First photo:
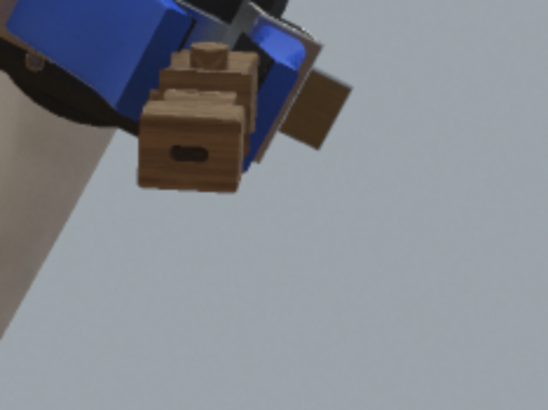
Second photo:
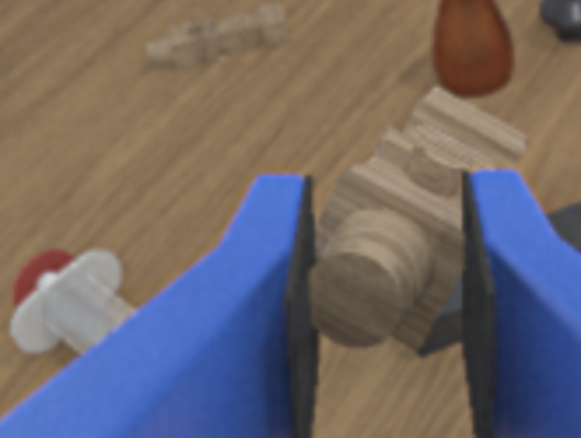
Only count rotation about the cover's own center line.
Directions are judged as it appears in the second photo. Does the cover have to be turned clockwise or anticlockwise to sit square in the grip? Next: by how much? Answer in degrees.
Anticlockwise, 27°
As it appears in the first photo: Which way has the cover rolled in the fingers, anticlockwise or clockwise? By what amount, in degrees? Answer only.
Anticlockwise, 27°
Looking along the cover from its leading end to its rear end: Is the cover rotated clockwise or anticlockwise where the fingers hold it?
Anticlockwise
